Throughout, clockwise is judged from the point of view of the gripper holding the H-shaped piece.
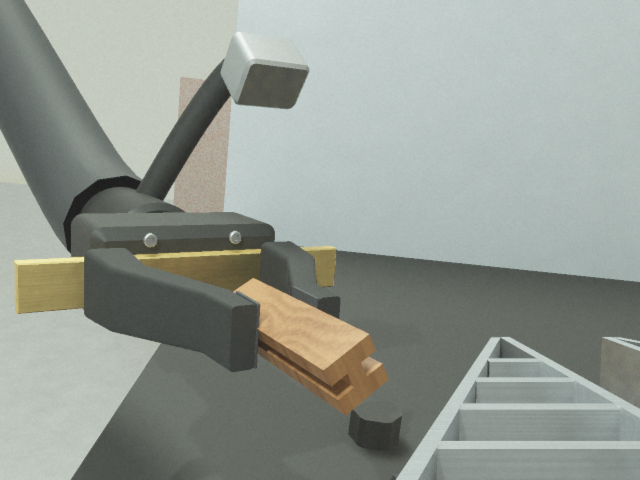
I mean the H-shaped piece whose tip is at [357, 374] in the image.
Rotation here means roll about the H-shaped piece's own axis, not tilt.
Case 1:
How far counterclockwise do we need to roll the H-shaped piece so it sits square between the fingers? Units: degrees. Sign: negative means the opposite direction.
30
